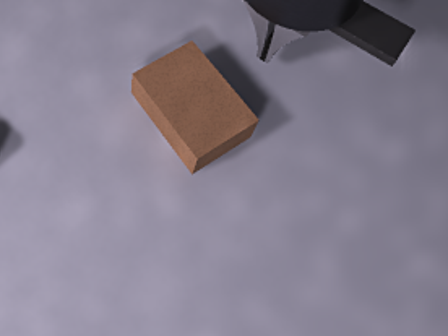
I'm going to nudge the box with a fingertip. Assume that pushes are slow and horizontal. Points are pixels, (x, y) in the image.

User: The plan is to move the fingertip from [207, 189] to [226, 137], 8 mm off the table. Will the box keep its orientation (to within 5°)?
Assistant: No.

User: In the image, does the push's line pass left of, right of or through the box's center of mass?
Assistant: Right of it

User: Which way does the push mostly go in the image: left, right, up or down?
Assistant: up
